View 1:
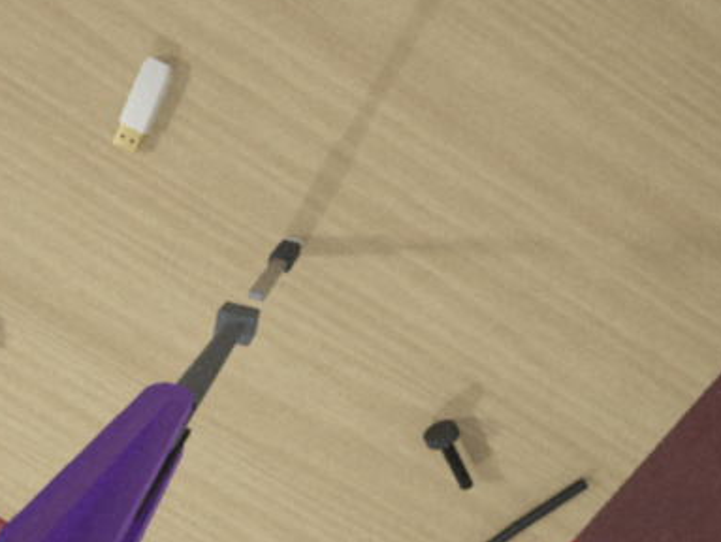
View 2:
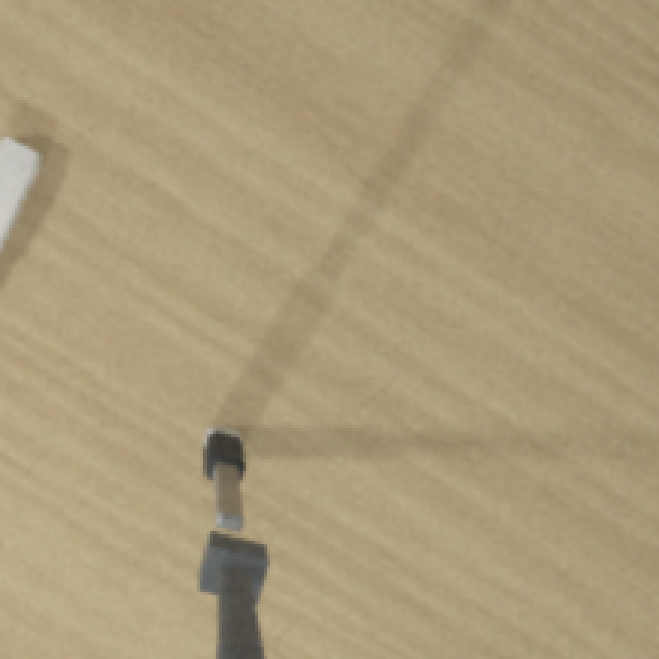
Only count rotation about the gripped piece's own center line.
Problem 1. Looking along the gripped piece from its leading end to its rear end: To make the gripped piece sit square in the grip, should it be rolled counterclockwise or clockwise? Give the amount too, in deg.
0°
